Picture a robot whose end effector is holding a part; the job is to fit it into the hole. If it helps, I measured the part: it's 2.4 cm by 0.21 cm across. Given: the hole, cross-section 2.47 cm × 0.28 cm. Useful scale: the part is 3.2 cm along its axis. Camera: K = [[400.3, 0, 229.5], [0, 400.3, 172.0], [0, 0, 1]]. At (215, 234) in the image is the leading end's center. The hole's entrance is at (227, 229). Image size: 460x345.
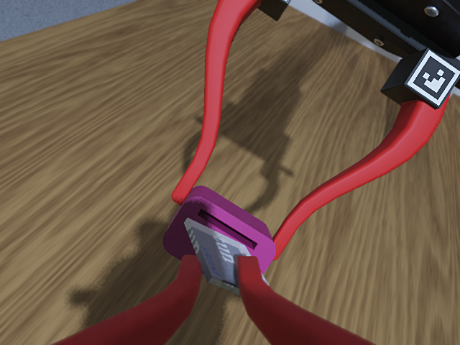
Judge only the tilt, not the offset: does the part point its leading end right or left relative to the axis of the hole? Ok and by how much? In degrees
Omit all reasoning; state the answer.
Left, 16 deg
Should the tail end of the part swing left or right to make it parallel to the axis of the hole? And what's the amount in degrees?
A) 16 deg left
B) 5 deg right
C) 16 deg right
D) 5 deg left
A
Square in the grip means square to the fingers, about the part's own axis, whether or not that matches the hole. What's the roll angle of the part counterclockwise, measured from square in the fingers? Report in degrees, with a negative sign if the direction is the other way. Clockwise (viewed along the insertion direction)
-34
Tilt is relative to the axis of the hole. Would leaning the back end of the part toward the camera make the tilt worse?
No
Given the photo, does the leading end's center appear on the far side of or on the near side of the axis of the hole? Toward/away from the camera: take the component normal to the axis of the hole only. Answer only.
Near side
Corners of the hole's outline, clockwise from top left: (201, 209), (257, 243), (253, 250), (197, 215)
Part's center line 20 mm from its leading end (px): (232, 268)
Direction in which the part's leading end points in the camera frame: [-0.29, -0.36, 0.89]
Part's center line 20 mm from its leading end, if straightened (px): (214, 254)
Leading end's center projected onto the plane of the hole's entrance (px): (215, 223)
